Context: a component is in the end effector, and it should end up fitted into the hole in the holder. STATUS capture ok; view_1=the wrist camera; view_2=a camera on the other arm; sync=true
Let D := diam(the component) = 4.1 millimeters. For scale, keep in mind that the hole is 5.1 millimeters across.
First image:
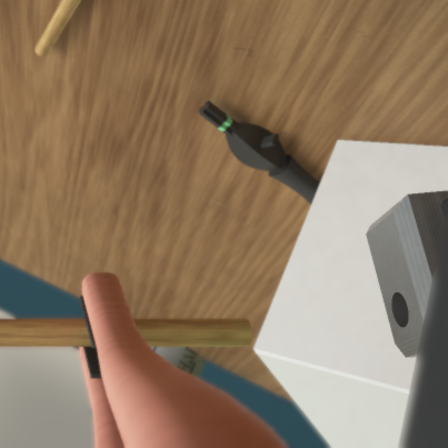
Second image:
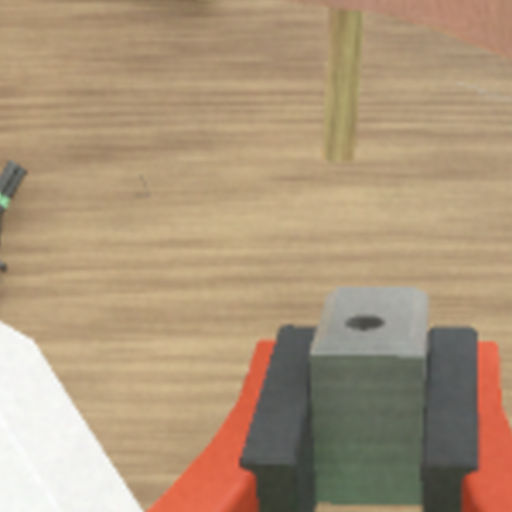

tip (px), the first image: [247, 332]
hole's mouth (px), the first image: [399, 309]
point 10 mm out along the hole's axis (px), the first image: [330, 315]
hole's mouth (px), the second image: [364, 322]
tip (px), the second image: [338, 159]
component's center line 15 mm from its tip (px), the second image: [345, 36]
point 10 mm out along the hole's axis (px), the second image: [363, 248]
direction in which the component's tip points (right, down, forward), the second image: [-0.08, 0.94, 0.34]
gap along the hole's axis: 22 mm
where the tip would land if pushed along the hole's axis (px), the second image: [342, 325]
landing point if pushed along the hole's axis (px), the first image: [393, 320]
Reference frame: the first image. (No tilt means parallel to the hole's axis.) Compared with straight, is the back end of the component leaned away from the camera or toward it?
Toward the camera
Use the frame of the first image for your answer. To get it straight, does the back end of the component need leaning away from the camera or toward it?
Away from the camera
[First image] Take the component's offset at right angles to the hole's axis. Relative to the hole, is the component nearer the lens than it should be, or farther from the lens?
Farther
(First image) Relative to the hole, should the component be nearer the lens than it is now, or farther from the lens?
Nearer
